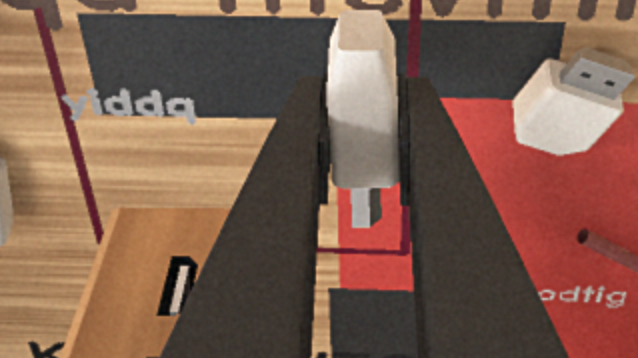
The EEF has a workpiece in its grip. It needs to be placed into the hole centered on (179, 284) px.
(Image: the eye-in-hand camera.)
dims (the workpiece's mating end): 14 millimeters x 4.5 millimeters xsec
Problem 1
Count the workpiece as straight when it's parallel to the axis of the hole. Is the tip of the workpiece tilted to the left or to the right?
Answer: The tip is tilted to the right.
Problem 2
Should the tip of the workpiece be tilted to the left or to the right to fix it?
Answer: The tip should be tilted to the left.
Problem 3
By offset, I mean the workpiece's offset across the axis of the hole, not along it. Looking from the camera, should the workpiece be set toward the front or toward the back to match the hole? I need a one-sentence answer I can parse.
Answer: It should be set toward the back.
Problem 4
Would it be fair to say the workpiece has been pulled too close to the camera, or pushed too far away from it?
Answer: pulled
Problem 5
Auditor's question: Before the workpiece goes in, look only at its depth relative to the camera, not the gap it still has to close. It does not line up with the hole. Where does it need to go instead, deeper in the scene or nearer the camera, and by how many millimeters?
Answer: Deeper in the scene, 3.8 mm
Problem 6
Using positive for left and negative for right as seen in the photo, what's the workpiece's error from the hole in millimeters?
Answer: -31.0 mm
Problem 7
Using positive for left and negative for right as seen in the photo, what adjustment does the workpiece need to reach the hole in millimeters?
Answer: +31.0 mm
